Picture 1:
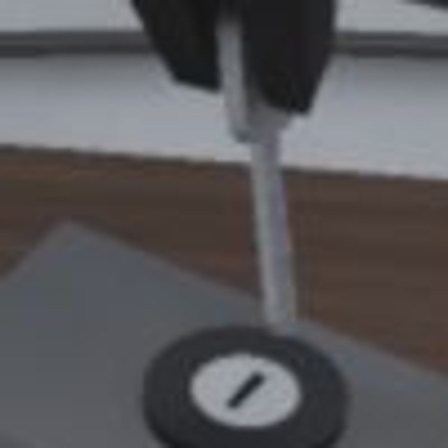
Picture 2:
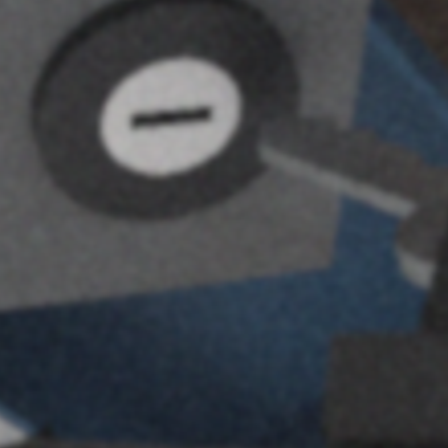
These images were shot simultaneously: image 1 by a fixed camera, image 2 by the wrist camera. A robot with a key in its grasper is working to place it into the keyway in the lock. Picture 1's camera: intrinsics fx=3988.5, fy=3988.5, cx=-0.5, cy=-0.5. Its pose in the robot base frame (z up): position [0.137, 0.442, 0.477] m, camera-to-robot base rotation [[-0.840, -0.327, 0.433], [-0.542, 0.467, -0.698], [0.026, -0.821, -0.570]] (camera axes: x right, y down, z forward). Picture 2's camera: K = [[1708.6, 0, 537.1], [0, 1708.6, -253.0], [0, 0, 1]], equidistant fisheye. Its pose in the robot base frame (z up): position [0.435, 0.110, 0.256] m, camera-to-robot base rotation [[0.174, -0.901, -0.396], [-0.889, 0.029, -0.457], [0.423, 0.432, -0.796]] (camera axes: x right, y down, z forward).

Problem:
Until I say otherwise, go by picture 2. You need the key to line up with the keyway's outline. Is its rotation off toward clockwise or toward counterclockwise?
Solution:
It's off toward counterclockwise.

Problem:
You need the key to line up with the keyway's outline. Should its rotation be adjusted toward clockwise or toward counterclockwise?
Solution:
It should be adjusted toward clockwise.

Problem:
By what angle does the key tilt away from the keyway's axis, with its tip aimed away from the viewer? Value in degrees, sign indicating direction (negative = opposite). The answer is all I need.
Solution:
12.4

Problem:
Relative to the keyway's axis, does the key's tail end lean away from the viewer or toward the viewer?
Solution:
Toward

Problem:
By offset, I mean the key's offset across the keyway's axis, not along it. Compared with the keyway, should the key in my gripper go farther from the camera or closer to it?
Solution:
It should go closer to the camera.

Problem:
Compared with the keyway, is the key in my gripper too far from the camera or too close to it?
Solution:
It's too far from the camera.

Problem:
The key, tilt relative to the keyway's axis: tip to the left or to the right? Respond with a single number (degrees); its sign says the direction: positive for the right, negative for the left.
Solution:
-25.2

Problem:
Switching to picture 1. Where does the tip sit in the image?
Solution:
[284, 333]

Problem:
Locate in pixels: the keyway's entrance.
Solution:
[245, 391]

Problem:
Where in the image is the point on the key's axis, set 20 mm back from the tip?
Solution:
[271, 192]

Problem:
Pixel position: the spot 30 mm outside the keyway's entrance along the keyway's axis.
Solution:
[259, 217]

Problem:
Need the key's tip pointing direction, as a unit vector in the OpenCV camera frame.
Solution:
[0.10, 0.99, 0.14]

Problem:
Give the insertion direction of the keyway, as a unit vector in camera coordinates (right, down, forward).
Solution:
[-0.03, 0.82, 0.57]

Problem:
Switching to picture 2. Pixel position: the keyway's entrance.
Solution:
[171, 117]

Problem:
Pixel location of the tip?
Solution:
[274, 128]

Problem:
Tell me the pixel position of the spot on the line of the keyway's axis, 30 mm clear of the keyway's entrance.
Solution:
[260, 317]

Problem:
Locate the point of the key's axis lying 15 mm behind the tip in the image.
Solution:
[367, 162]

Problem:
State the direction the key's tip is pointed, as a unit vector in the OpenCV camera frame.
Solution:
[-0.71, -0.06, 0.70]

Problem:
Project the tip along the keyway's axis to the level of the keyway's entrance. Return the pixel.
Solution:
[264, 108]

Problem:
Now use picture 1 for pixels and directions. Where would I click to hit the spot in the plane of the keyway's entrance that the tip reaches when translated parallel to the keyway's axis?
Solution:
[283, 352]
